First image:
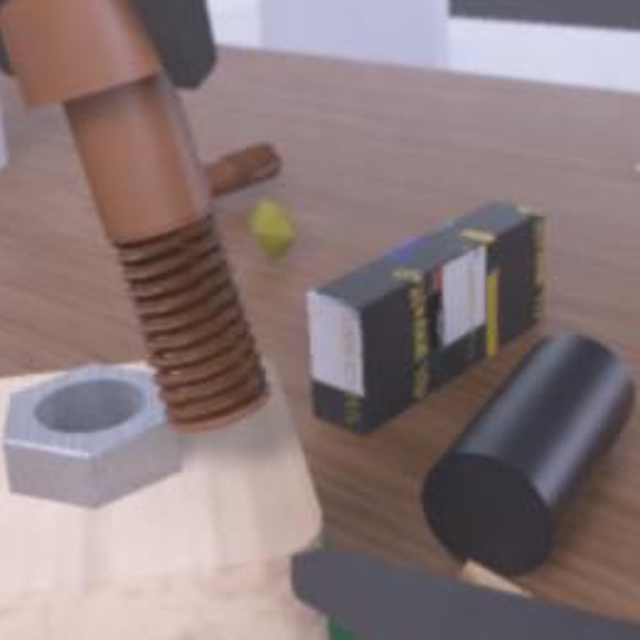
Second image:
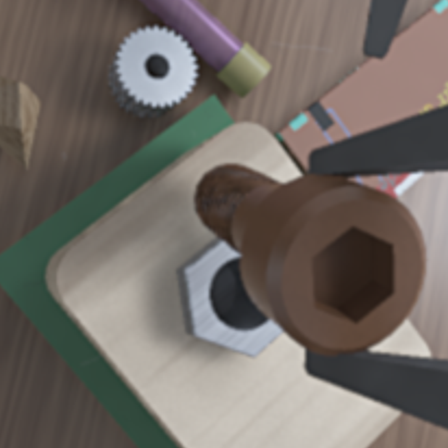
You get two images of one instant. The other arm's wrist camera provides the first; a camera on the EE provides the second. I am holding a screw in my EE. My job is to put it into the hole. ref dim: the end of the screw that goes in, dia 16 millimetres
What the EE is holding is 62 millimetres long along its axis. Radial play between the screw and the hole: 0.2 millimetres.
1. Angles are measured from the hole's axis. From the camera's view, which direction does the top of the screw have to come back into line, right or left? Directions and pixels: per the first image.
Right
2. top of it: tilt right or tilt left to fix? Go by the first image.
right
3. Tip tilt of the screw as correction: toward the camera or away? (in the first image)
As correction, the tip should be tilted 9° away from the camera.
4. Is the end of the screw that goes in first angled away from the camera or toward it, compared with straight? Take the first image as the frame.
toward
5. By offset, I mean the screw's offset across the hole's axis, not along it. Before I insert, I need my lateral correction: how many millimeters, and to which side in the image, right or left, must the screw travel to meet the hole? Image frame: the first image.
18.5 mm, left
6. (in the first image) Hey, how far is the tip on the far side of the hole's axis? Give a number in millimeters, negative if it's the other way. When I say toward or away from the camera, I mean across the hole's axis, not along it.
-9.6
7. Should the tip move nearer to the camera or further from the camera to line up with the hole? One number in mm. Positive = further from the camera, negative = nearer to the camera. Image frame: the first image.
9.6
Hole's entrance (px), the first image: [90, 405]
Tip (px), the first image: [220, 408]
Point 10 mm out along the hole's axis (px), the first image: [82, 343]
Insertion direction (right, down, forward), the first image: [0.07, 0.95, 0.31]
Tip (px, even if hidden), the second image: [228, 198]
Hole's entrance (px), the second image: [245, 293]
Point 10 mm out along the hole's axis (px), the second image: [260, 295]
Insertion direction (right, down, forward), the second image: [-0.34, 0.04, 0.94]
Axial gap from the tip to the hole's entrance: 2.0 mm
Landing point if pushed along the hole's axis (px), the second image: [225, 199]
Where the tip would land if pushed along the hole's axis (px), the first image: [221, 420]
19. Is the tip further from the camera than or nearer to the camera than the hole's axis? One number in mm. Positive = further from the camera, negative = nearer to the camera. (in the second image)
-2.8
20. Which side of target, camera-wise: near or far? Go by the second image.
Near.
